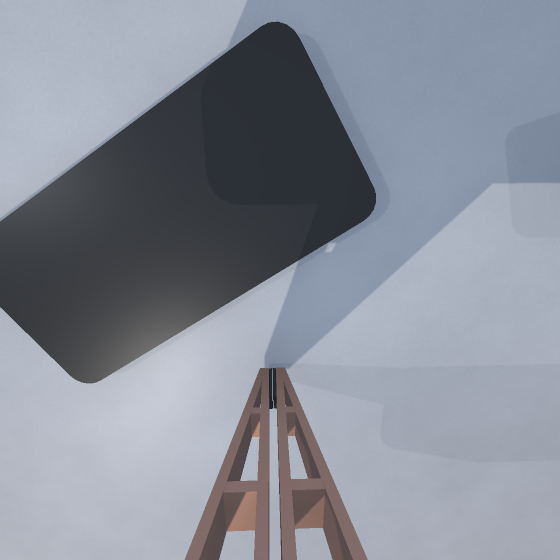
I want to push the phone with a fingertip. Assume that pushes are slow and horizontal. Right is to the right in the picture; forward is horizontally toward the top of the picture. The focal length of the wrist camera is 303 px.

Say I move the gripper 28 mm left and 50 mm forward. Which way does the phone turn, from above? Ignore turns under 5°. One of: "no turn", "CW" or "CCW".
no turn
